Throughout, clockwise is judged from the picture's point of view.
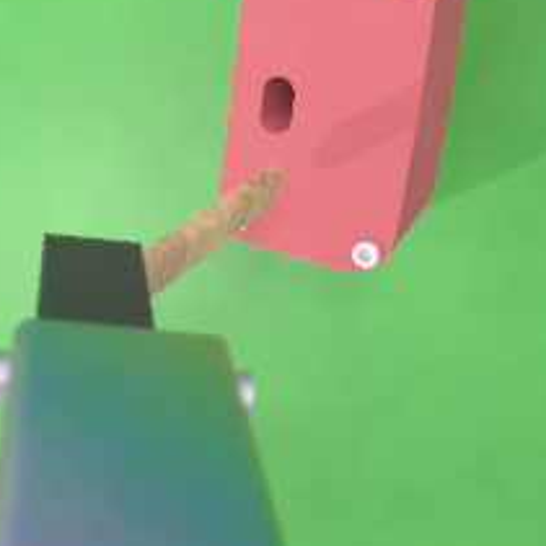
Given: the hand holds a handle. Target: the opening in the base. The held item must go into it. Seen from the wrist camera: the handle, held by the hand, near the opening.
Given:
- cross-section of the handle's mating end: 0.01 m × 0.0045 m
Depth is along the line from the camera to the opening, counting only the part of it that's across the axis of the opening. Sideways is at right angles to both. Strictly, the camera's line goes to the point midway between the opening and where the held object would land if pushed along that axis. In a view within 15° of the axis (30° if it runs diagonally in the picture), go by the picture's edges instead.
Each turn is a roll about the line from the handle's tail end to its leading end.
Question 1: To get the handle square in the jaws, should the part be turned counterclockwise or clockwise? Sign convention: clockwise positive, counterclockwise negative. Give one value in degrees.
-10
